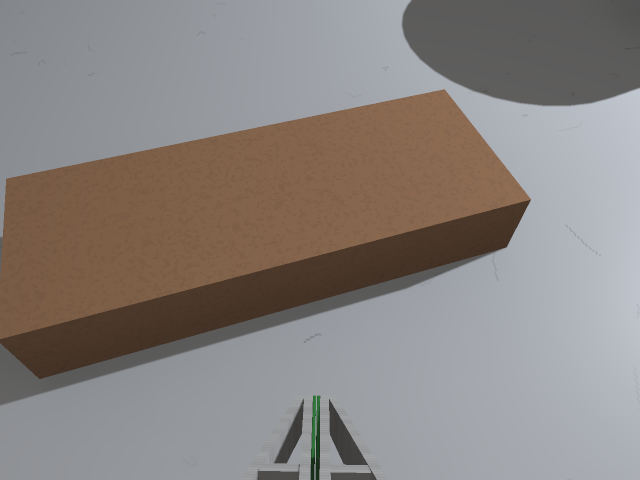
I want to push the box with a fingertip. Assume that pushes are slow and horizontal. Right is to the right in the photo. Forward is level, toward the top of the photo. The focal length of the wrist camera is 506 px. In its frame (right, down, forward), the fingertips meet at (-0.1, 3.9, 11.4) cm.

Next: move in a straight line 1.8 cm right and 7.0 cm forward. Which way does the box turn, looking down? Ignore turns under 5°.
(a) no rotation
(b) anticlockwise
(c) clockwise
b
